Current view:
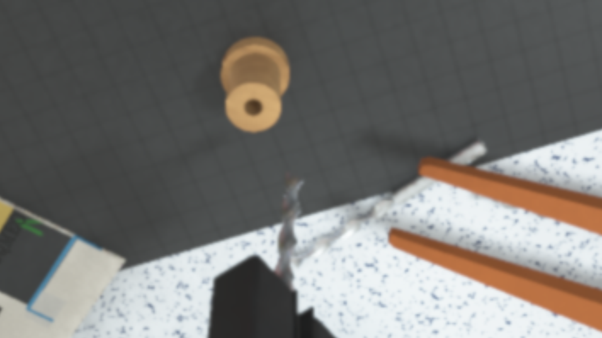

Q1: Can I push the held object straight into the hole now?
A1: Not yet. Swing the held object's back end 4.2 deg right and 3.7 deg towards the camera, pivoting on its leading end. Move the held object 9 mm left and 7 mm towards the camera. Then slide it straight in.
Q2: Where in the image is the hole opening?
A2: (253, 107)
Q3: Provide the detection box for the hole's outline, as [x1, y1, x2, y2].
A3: [243, 98, 263, 116]
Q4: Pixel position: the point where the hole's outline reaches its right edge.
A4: (263, 107)
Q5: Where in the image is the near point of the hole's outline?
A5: (253, 98)
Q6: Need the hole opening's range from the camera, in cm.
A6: 20.3 cm
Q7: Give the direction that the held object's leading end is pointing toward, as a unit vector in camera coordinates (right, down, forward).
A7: [0.07, -0.54, 0.84]
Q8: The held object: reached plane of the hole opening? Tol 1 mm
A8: no
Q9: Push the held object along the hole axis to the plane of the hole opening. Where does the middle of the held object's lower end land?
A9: (293, 136)
